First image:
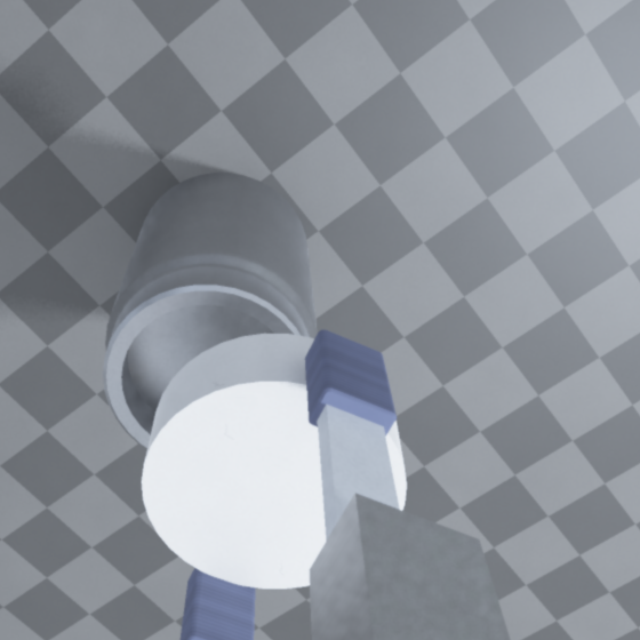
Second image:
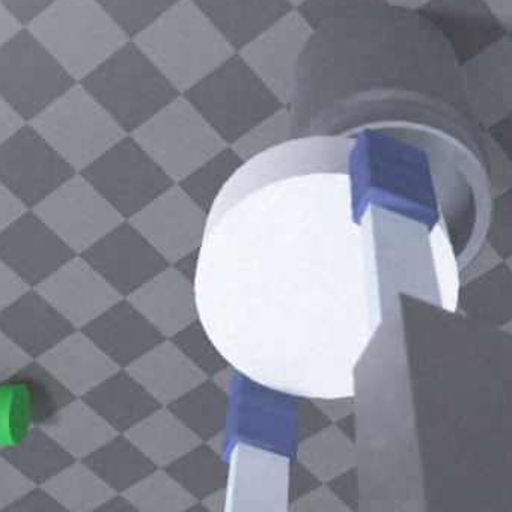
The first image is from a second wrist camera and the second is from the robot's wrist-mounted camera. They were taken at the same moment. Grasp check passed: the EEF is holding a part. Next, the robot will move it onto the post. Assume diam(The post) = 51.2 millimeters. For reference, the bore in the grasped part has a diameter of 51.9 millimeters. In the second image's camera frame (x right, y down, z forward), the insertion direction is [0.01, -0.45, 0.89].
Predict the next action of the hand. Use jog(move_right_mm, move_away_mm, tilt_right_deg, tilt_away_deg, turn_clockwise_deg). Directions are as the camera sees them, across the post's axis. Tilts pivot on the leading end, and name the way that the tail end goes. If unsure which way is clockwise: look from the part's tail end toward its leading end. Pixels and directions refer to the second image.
jog(15.8, 4.4, -1, 3, 0)
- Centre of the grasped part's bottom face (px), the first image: [275, 438]
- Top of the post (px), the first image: [208, 383]
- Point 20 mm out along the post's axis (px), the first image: [203, 427]
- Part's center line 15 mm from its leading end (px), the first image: [274, 480]
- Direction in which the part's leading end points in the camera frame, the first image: [0.01, -0.51, 0.86]
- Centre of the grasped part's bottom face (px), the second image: [325, 246]
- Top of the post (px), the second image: [391, 216]
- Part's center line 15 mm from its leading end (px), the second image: [326, 281]
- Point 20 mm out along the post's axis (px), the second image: [396, 262]
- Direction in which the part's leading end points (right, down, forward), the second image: [-0.01, -0.40, 0.91]
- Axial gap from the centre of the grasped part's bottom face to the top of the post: 19 mm
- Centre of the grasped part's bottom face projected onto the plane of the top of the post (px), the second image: [326, 204]
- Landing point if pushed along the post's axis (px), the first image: [274, 395]
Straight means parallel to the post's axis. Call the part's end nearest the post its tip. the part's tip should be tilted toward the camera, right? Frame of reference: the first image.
no
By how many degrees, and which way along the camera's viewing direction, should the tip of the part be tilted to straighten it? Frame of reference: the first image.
3° away from the camera
